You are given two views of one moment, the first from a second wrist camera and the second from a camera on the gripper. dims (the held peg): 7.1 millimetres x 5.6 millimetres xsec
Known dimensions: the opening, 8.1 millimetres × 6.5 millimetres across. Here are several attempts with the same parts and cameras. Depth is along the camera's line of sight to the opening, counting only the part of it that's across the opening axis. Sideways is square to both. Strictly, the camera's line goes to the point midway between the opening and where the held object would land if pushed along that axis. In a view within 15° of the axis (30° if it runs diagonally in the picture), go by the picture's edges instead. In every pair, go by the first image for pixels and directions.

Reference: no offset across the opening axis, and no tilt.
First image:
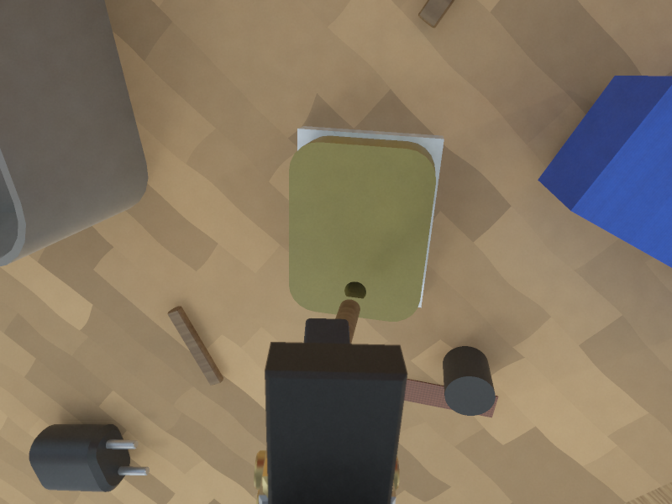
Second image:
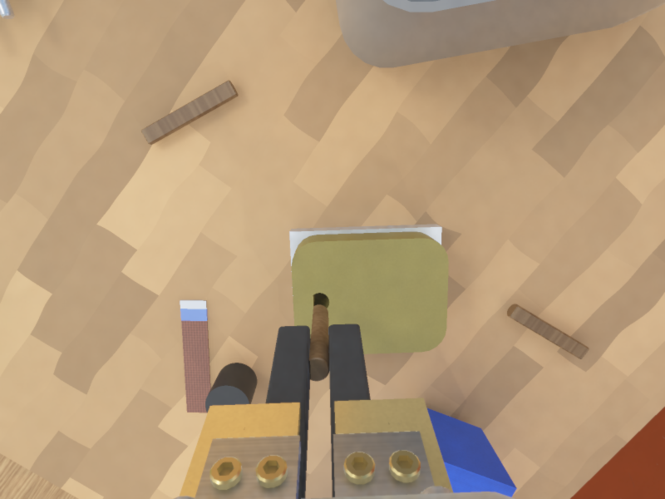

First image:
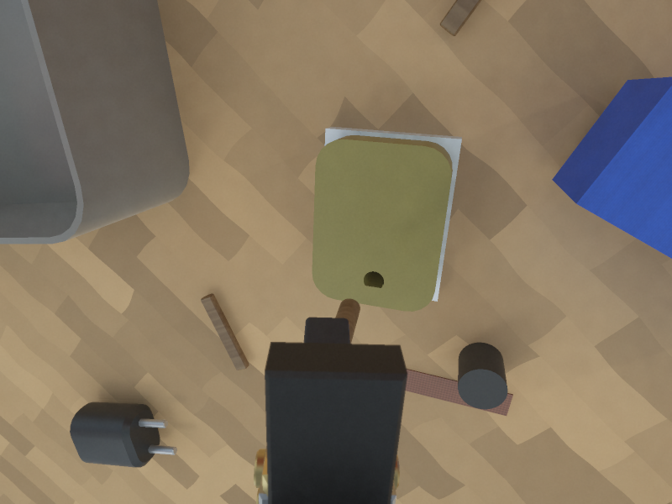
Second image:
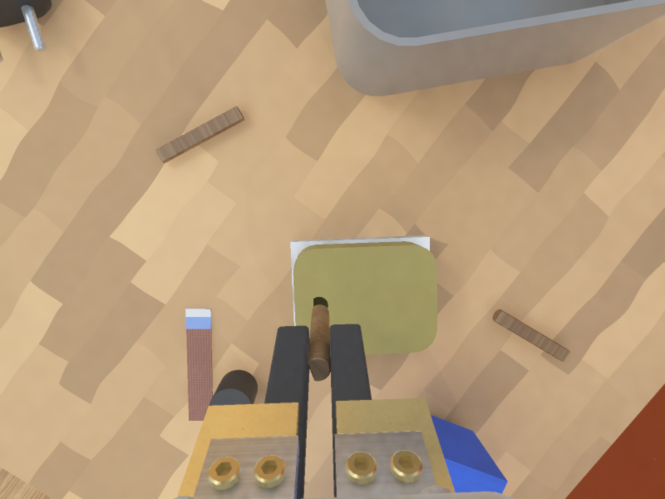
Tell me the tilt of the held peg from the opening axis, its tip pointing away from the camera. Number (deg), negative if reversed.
0
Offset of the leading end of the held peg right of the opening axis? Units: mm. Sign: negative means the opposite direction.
-3.4
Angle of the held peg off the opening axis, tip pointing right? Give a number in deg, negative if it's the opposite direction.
-5
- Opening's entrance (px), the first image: (373, 281)
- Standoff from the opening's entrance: 24.4 mm

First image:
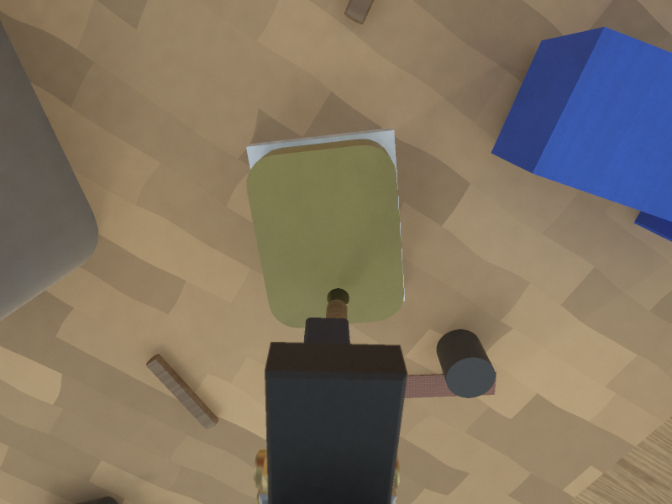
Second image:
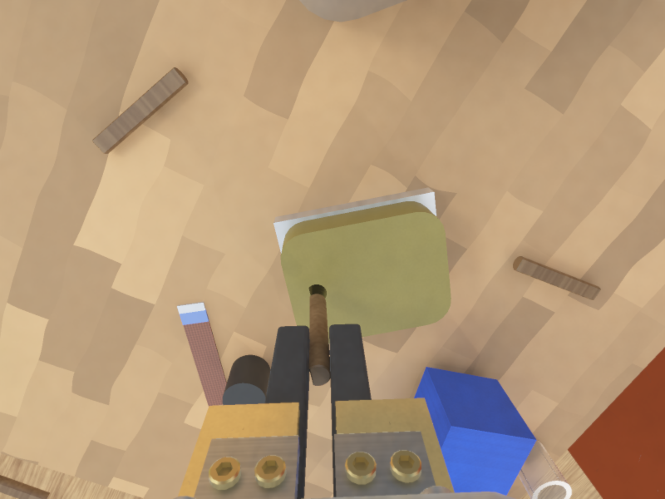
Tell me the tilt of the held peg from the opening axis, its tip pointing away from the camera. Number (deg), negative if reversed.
0
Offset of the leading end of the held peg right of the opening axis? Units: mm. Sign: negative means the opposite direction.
-0.2
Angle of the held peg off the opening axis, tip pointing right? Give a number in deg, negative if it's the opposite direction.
0
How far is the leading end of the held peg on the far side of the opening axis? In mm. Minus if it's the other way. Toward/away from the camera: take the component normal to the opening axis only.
0.0
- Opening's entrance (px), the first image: (338, 298)
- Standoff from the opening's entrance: 7.3 mm
